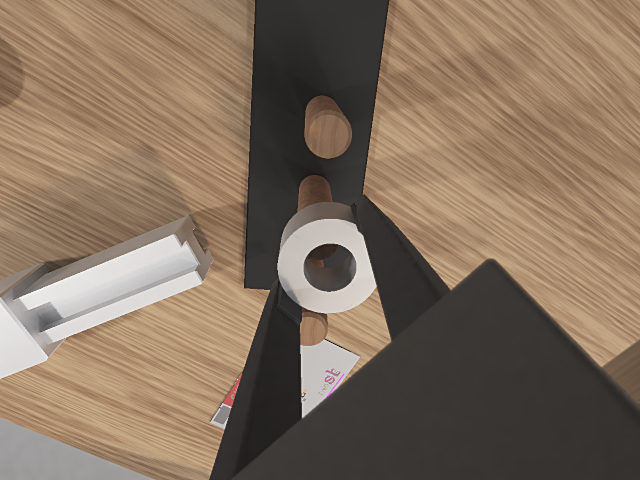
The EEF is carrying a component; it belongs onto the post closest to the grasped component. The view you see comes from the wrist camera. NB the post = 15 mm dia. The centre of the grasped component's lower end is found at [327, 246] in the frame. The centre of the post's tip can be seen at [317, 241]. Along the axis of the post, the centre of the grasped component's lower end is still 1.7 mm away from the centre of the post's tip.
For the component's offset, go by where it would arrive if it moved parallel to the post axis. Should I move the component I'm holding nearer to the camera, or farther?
I should move it nearer.
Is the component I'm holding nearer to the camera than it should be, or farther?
It's farther than it should be.
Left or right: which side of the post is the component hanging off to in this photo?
right
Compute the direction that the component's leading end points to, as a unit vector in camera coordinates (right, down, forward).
[-0.05, -0.37, 0.93]
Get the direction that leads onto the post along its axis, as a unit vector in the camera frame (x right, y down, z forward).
[-0.05, -0.37, 0.93]
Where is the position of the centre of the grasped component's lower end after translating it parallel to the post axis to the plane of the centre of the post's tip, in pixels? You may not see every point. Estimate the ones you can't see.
[327, 244]
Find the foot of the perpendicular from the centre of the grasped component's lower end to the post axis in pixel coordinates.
[317, 243]
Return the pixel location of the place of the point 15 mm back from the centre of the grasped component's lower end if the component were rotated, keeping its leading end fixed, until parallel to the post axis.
[329, 265]
